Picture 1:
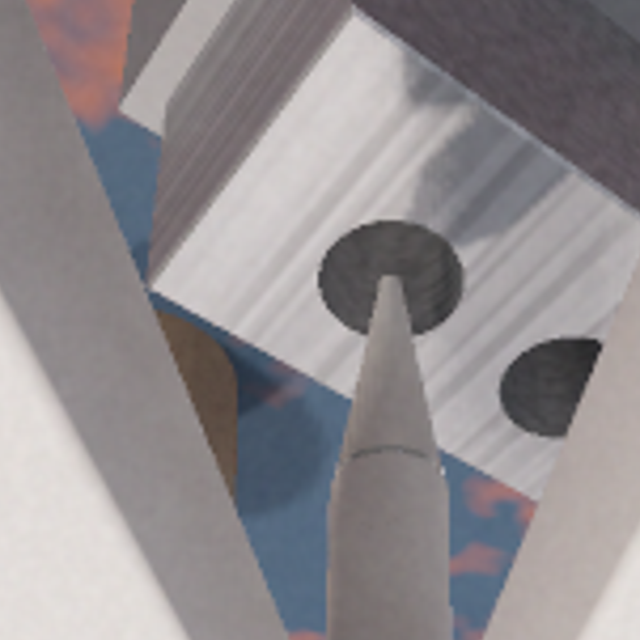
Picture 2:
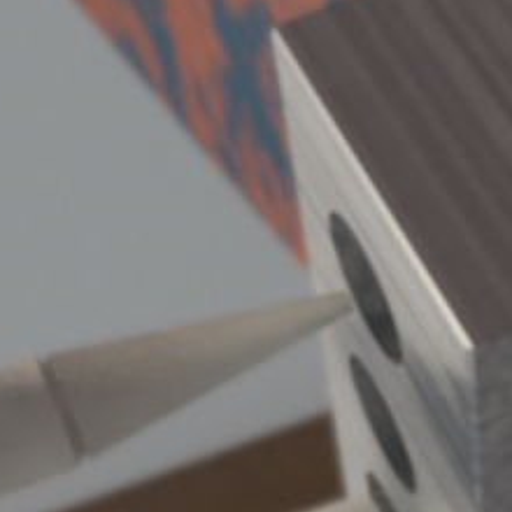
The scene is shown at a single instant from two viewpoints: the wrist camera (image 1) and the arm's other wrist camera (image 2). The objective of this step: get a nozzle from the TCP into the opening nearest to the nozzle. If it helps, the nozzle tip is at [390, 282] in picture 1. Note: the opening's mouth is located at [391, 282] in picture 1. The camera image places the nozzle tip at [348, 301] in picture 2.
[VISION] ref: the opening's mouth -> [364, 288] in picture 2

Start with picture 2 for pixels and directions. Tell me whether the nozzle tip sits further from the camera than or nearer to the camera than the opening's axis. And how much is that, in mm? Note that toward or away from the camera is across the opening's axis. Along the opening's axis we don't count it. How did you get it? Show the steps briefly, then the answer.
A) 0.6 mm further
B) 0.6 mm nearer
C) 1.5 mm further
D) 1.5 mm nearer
Picture 2: tip at [348, 301], opening at [364, 288]
Picture 1: tip at [390, 282], opening at [391, 282]
Let g be the gap along the axis, d the offset away from picture 2's camera, and s the offset downward in picture 2
s ≈ 0.5 mm
In picture 2 it looks 1.5 mm out along the axis: 0.98 g + 0.18 d = 1.5
In picture 1 it looks 0.0 mm out along the axis: 0.65 g + 0.7 d - 0.27 s = 0.0
Solving: g = 1.8 mm, d = -1.5 mm
Final answer: D
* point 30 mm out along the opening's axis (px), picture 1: [389, 550]
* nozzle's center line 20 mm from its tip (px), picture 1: [389, 457]
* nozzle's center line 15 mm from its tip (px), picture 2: [162, 371]
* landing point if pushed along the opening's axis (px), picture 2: [370, 292]
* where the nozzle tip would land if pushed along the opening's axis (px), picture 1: [390, 268]
